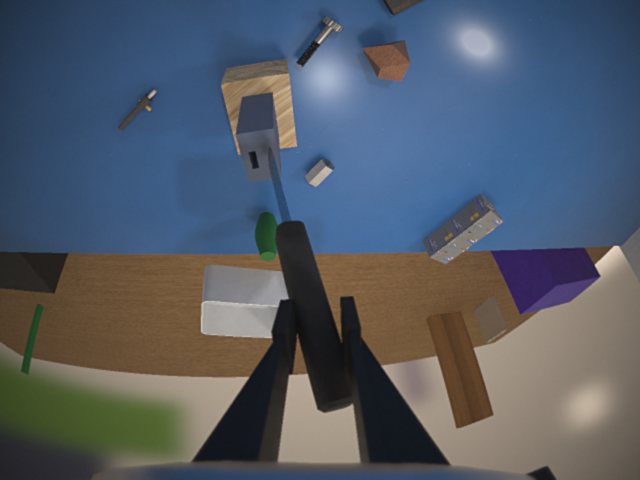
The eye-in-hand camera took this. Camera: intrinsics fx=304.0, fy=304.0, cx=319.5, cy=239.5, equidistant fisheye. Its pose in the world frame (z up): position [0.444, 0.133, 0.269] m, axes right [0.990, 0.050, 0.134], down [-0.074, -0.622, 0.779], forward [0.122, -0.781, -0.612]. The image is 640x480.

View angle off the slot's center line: 36 deg
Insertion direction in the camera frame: [-0.13, -0.78, 0.61]

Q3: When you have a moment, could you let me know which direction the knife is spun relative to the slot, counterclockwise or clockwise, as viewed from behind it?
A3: Clockwise
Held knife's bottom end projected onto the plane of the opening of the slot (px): x=269, y=150

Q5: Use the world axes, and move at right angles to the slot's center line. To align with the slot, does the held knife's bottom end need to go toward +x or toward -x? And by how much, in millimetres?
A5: 11.0 mm -x

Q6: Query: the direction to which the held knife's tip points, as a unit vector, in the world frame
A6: [-0.13, 0.00, -0.99]

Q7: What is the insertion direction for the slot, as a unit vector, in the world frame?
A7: [0.00, 0.00, -1.00]

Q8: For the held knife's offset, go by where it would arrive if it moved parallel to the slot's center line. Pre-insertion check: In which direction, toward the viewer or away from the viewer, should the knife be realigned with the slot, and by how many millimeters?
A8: Away from the viewer, 8.0 mm

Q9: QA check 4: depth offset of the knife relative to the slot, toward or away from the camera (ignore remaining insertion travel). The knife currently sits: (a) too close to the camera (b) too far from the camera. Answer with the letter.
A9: a
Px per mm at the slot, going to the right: 1.4
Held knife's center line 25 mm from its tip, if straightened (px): x=269, y=175
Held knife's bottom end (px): x=269, y=152
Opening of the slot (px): x=253, y=160

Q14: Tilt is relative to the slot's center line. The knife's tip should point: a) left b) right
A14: b

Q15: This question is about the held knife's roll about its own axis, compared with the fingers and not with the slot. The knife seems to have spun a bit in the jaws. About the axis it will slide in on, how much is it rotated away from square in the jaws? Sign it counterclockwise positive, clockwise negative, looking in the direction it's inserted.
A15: -13°

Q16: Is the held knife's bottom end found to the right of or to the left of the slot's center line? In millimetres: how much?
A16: 10.3 mm right

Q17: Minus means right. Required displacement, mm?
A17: 10.3 mm
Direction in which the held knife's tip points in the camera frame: [-0.26, -0.76, 0.60]

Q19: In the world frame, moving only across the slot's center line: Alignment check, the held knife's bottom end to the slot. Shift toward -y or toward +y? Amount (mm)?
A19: 7.0 mm -y
